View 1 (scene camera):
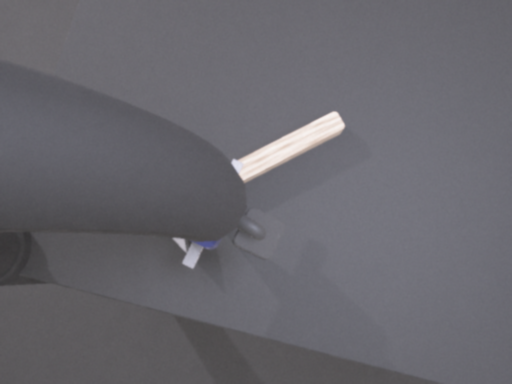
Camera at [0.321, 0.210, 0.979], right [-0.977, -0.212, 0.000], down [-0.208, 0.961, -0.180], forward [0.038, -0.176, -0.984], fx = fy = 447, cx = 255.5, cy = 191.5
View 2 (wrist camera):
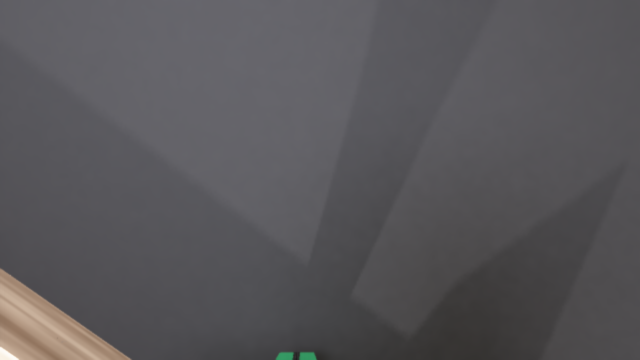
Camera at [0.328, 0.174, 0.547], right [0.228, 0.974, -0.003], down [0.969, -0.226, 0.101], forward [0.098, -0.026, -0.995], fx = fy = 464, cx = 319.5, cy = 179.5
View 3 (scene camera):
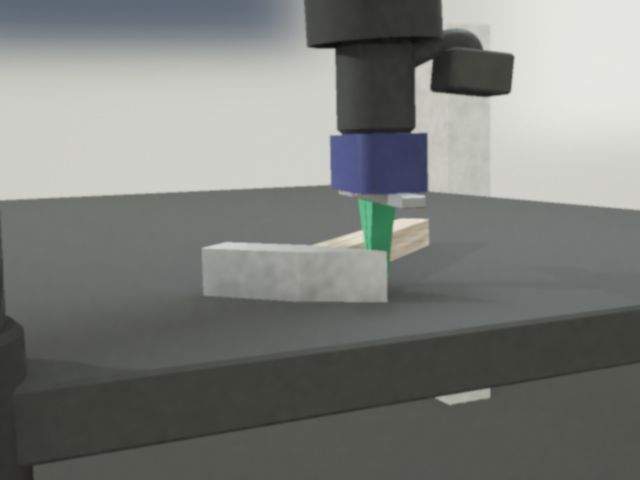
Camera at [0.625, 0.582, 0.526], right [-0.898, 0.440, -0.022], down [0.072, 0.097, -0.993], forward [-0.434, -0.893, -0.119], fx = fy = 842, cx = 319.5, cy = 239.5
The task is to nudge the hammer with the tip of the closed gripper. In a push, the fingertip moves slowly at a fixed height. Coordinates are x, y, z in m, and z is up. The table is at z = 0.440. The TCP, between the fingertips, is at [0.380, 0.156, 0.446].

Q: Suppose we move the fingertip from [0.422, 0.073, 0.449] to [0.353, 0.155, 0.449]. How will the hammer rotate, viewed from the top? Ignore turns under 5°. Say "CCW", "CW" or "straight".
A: CW
